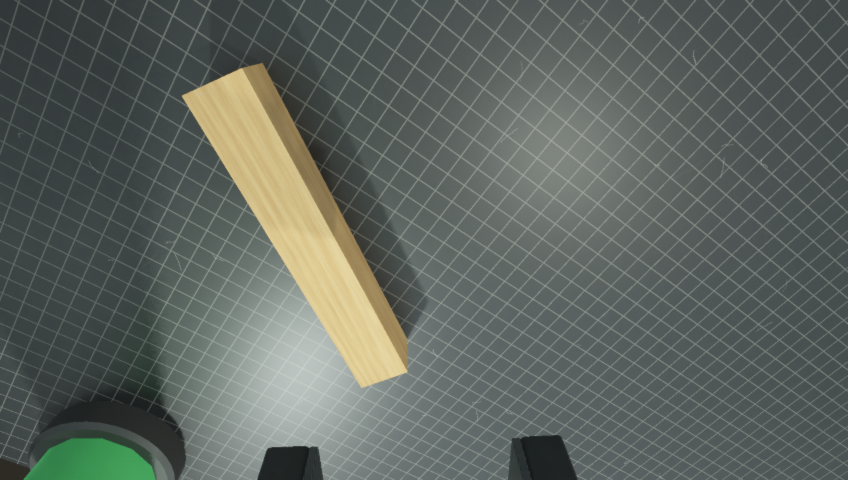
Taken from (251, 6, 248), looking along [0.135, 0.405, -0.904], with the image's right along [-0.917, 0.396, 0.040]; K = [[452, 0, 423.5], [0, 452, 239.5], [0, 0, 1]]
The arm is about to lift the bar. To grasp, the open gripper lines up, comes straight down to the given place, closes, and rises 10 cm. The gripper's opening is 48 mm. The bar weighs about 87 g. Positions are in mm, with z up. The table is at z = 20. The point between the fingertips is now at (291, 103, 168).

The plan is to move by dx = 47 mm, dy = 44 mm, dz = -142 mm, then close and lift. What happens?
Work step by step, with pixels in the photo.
Open fingertips: (327, 331) and (408, 328)
Their height above the table: 6 mm
Way in: clear.
The fingers overlap it by 24 mm from their tips.
Width at the pads: 38 mm
Once gripped, the pads press on it head-on.
Weight: about 87 g
Center of mass: (317, 241), 68 mm horizontally from the middle of where it's gripped
The pads can hold that.
Answer: It's held firmly, and lifts cleanly.
